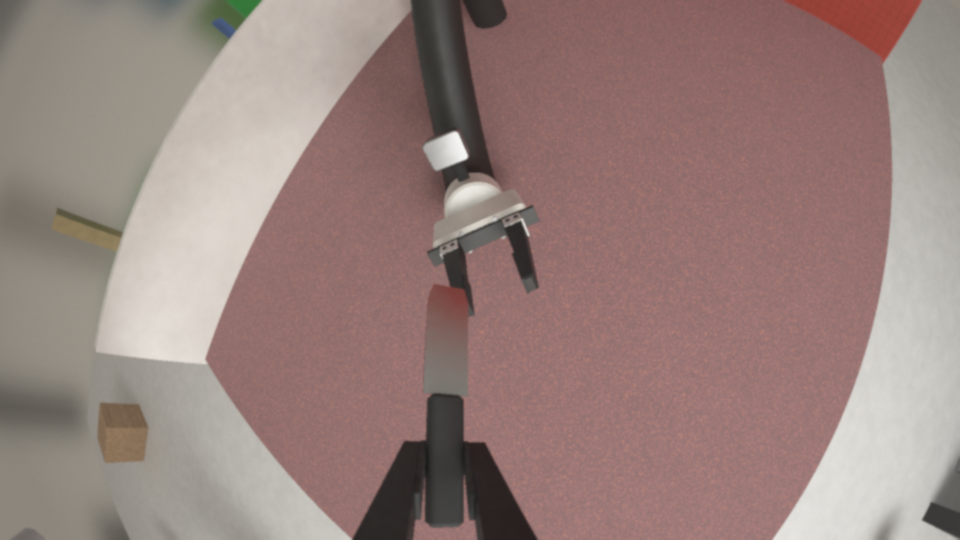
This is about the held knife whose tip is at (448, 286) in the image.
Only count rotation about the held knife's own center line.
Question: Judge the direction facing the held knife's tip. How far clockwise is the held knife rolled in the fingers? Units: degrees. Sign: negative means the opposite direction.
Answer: -19
